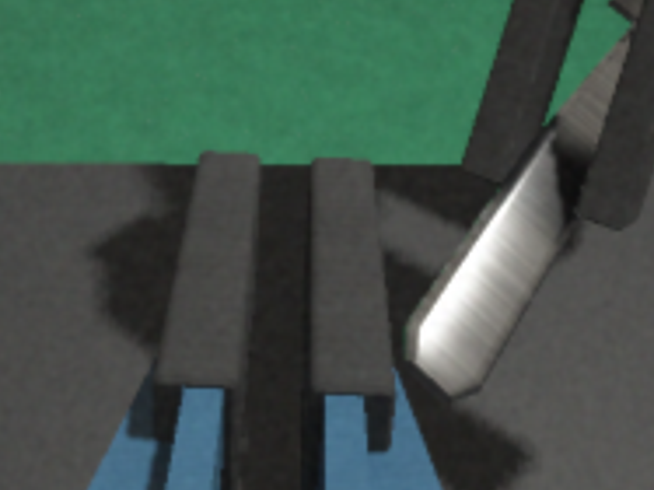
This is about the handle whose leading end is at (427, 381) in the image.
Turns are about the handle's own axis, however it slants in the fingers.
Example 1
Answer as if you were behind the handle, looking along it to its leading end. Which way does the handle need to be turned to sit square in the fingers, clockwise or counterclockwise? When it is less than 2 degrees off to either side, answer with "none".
clockwise

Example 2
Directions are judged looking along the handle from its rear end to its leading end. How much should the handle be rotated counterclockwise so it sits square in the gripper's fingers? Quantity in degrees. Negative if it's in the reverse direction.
-28.6
